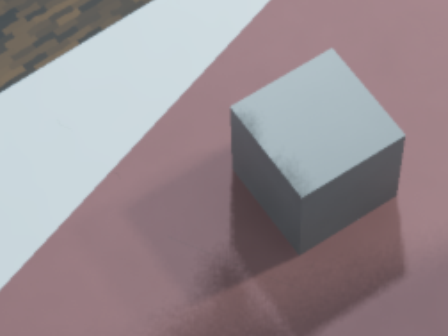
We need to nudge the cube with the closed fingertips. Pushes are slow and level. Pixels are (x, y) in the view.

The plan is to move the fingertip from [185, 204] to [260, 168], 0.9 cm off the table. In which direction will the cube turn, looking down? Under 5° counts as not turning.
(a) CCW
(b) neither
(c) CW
c
